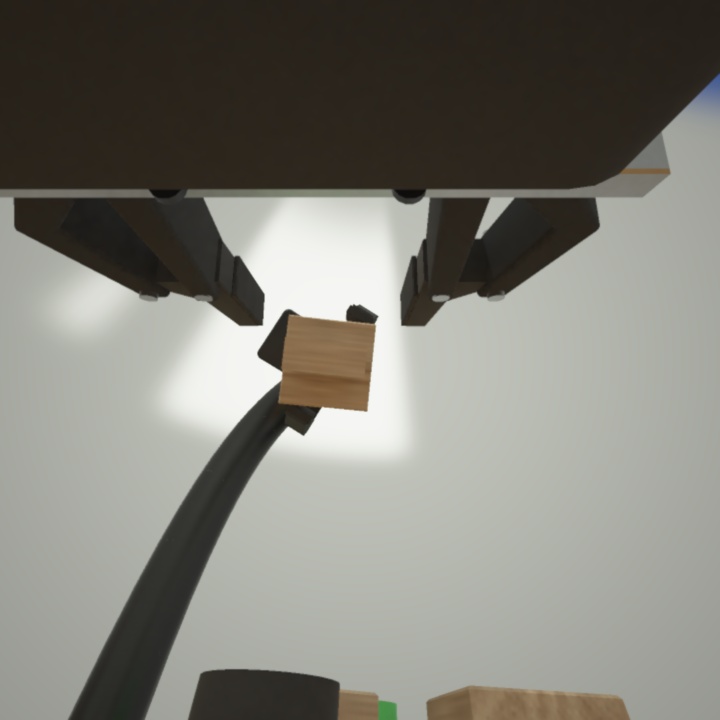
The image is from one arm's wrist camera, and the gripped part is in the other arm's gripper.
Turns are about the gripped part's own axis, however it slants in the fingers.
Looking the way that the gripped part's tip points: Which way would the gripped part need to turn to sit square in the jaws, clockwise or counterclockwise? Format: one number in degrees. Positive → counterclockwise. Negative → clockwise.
25.9

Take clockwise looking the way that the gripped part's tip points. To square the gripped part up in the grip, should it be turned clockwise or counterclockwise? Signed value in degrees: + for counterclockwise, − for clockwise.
25.9

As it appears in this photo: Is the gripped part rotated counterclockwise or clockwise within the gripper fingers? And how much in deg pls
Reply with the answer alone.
25.9° counterclockwise

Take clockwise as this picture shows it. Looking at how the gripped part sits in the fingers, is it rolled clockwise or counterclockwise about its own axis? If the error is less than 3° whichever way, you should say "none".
Counterclockwise
